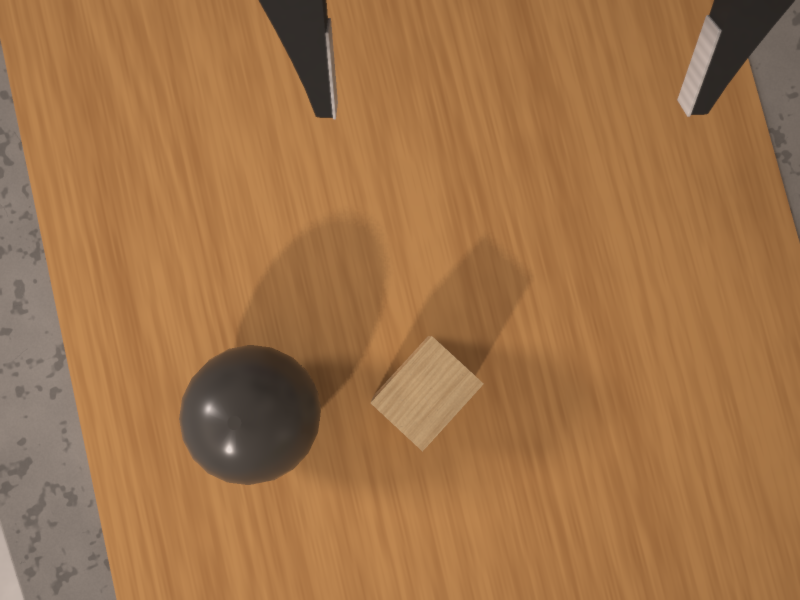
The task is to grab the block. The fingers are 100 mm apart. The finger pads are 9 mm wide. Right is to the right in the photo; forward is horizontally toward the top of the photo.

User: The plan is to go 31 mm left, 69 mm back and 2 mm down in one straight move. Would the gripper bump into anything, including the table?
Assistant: No
